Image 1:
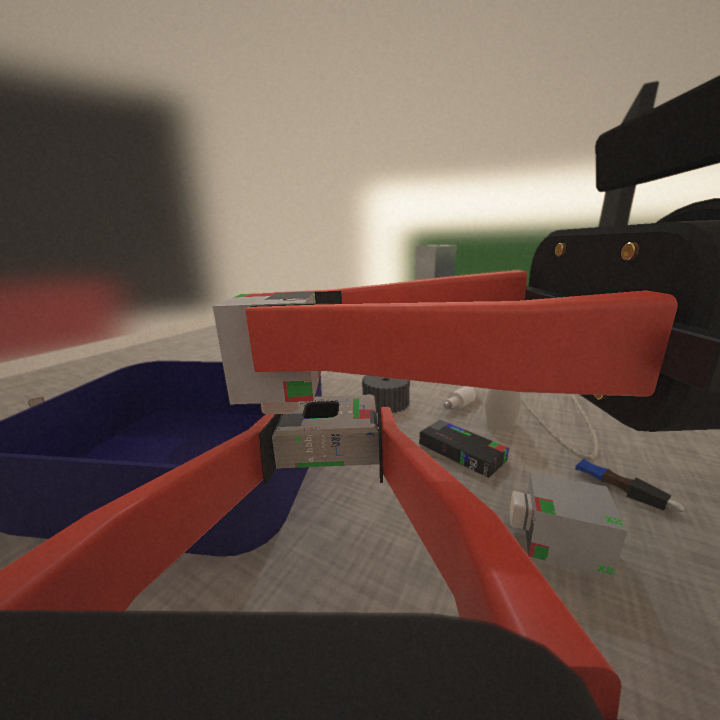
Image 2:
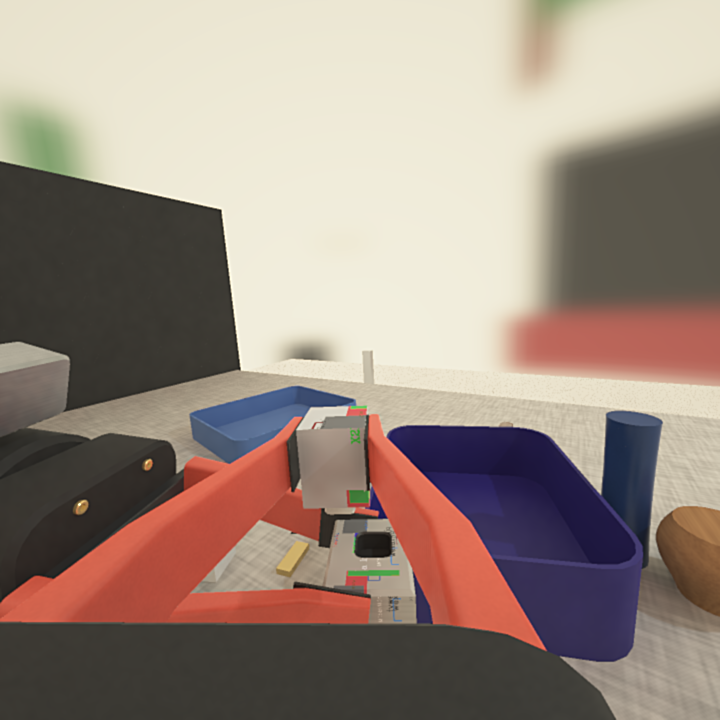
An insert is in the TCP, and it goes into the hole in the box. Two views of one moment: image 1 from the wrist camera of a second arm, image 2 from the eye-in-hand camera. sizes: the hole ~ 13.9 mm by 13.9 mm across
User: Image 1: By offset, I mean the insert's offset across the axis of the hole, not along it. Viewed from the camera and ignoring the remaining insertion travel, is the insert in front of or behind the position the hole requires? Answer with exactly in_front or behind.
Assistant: in_front

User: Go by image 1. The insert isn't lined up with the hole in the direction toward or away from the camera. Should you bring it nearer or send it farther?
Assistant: Farther

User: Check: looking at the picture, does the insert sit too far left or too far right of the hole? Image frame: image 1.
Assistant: Too far left
